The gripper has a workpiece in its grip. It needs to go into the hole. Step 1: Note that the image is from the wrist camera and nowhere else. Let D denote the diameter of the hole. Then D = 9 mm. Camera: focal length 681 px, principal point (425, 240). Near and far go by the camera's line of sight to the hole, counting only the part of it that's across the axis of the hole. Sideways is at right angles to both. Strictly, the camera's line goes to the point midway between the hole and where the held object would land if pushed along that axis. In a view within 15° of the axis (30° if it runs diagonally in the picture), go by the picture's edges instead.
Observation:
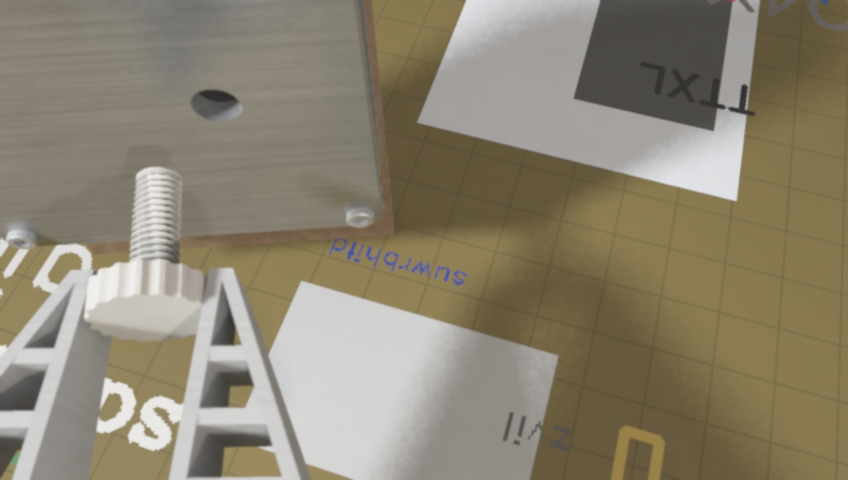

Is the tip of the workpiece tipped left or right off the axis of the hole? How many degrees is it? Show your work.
Tip at (159, 178)
20 mm back along its center line: (153, 279)
If it were straight, that would be at (145, 280)
The difference has a component of 8.2 px right
At about 6.53 px/mm, that's 8.2 / 6.53 = 1.3 mm
Its back end leans asin(1.3 / 20) = 4° that way, so its tip points left
So: Left, 4°

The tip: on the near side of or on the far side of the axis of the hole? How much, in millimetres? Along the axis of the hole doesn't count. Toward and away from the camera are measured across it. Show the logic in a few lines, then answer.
Tip at (159, 178), hole at (216, 105)
Gap along the axis ≈ 12.0 mm
Pushed straight in, it lands at (166, 125)
Its miss has a component of 27.3 px to the far side
Scale that way ≈ 3.37 px/mm
Offset = 27.3 / 3.37 = 8.1 mm
So: Far side, 8.1 mm

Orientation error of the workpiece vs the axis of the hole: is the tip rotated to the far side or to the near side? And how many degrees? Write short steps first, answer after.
Tip at (159, 178)
20 mm back along its center line: (153, 279)
If it were straight, that would be at (145, 280)
The difference has a component of 1.3 px to the near side
At about 2.56 px/mm, that's 1.3 / 2.56 = 0.5 mm
Its back end leans asin(0.5 / 20) = 1° that way, so its tip points to the far side
So: Far side, 1°

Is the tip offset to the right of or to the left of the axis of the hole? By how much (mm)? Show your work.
Tip at (159, 178), hole at (216, 105)
Gap along the axis ≈ 12.0 mm
Pushed straight in, it lands at (166, 125)
Its miss has a component of 46.8 px left
Scale that way ≈ 5.77 px/mm
Offset = 46.8 / 5.77 = 8.1 mm
So: Left, 8.1 mm

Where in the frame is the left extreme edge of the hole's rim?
(190, 101)

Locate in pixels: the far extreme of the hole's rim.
(213, 120)
